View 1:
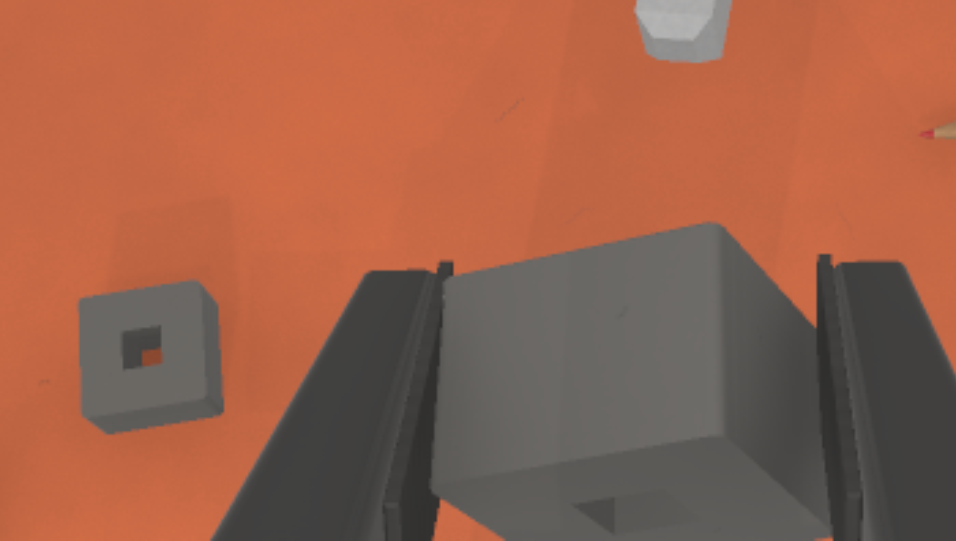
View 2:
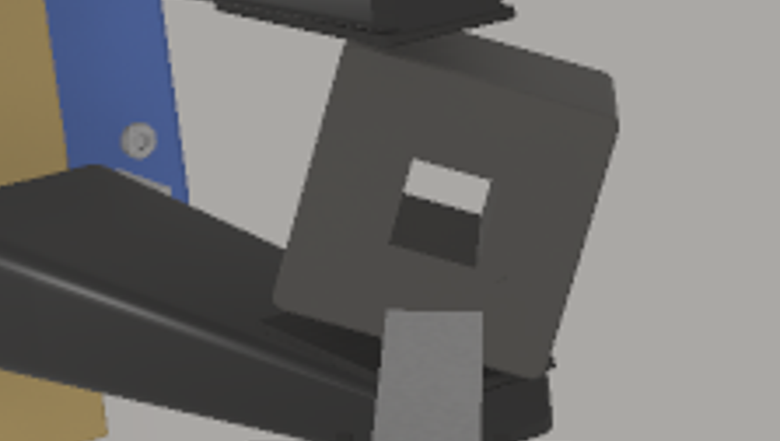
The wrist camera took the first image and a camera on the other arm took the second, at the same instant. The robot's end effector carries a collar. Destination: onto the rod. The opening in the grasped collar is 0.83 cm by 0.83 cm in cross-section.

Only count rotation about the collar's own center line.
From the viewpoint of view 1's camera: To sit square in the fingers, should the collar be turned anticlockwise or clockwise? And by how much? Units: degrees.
22.5° clockwise
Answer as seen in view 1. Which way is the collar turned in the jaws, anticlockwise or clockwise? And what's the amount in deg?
22.5° anticlockwise
